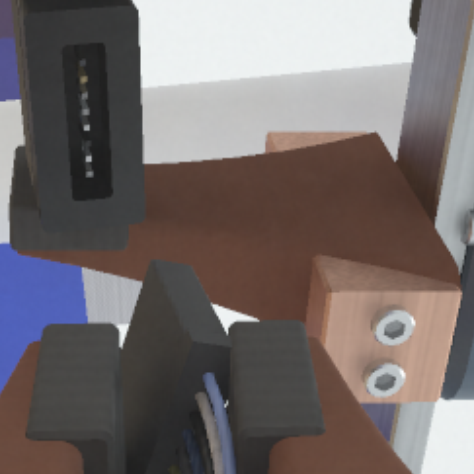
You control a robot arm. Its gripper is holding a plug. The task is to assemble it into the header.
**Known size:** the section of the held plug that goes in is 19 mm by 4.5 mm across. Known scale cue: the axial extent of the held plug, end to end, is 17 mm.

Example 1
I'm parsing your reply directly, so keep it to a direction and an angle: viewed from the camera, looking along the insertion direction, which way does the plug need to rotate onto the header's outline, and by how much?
counterclockwise 19°

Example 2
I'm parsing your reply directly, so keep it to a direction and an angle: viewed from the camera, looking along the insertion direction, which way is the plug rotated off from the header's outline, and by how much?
clockwise 19°

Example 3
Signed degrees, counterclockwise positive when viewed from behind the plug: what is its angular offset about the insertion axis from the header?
-19

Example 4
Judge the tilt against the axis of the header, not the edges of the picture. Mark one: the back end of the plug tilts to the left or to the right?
right

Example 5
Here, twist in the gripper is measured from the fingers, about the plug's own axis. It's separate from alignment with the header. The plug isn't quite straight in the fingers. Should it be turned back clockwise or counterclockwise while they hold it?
It should be turned back counterclockwise, 18 degrees.

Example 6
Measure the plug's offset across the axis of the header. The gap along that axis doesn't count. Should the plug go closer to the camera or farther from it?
Closer
